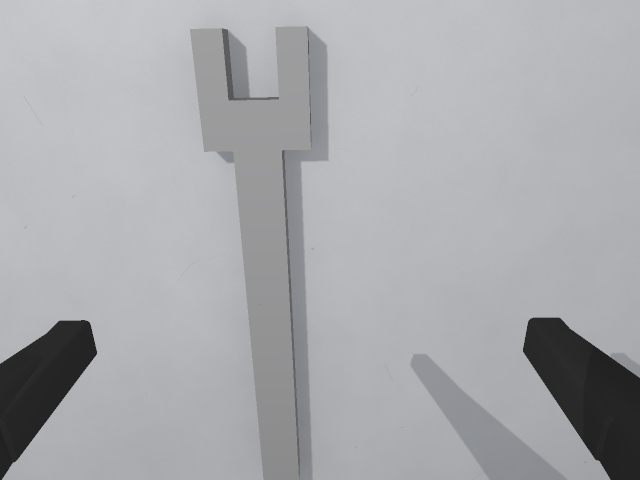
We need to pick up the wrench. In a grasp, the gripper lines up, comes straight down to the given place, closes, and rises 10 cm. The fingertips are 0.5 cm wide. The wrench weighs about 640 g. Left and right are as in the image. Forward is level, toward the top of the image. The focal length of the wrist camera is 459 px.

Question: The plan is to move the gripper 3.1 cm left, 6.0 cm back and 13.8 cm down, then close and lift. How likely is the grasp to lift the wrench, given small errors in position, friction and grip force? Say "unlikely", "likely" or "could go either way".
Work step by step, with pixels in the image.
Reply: Open fingertips: [179, 282] and [337, 281]
Their height above the table: 0.5 cm
Way in: clear.
The fingers overlap it by 0.8 cm from their tips.
Width at the pads: 2.1 cm
Once gripped, the pads press on it head-on.
Weight: about 640 g
Center of mass: [268, 280], 0.2 cm horizontally from the middle of where it's gripped
The pads can hold that.
Answer: likely
